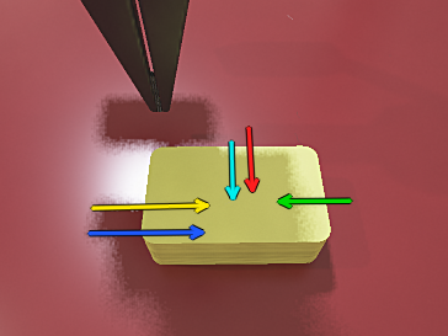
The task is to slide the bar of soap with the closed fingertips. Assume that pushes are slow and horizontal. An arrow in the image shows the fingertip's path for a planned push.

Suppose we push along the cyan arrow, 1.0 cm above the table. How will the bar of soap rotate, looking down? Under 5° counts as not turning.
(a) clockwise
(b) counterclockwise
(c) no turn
c
